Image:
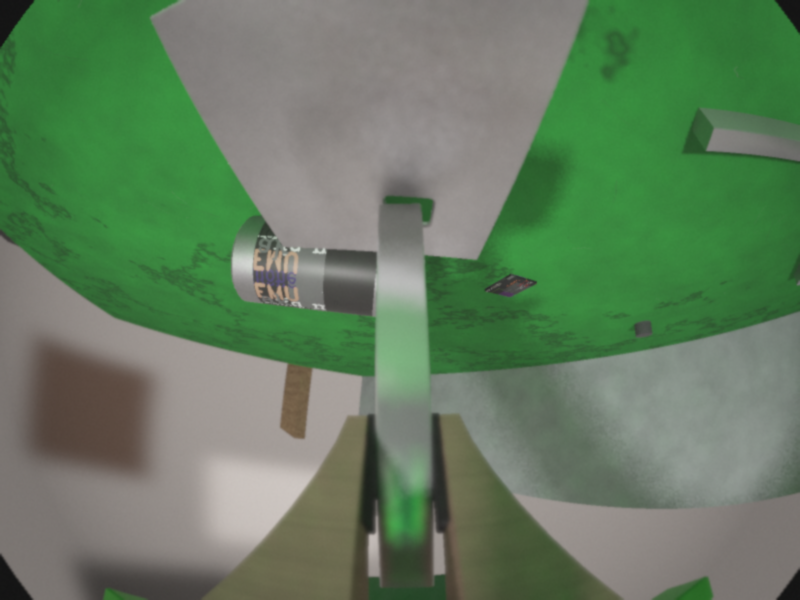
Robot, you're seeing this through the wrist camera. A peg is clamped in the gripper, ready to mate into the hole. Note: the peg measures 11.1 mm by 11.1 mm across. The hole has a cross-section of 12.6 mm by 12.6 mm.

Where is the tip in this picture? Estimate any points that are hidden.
x=400, y=216
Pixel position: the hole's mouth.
x=408, y=212
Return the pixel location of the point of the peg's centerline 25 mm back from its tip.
x=401, y=301
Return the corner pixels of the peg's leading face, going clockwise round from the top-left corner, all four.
x=378, y=204, x=421, y=203, x=419, y=228, x=381, y=229
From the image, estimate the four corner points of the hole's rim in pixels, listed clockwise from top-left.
x=384, y=196, x=433, y=200, x=429, y=226, x=386, y=223
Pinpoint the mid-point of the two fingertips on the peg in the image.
x=403, y=425
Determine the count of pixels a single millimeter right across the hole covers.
3.7
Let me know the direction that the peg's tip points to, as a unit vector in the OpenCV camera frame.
[-0.02, -0.93, 0.38]
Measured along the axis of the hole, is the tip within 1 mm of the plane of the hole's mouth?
yes
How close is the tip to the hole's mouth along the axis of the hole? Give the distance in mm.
0.9 mm
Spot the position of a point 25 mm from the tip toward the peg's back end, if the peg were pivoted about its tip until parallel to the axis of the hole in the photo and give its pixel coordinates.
x=391, y=303
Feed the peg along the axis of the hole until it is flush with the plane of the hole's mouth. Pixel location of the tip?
x=400, y=214
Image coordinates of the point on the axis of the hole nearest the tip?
x=408, y=215
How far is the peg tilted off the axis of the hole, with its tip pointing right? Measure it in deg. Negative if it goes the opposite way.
-5.4
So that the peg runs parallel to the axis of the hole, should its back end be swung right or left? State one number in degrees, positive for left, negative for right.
5.4
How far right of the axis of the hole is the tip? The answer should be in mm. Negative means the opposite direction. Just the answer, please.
-2.1
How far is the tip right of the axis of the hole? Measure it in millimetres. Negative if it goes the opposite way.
-2.1
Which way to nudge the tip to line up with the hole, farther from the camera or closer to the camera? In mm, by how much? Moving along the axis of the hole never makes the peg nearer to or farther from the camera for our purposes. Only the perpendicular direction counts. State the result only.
1.2 mm closer
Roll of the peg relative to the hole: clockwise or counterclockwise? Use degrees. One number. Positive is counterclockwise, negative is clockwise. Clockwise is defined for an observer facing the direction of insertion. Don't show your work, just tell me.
0.4
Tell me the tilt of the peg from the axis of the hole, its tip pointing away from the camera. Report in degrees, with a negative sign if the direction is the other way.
3.1
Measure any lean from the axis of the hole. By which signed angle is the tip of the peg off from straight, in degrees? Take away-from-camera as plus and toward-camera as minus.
+3.1°
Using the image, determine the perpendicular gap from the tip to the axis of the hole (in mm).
2.4
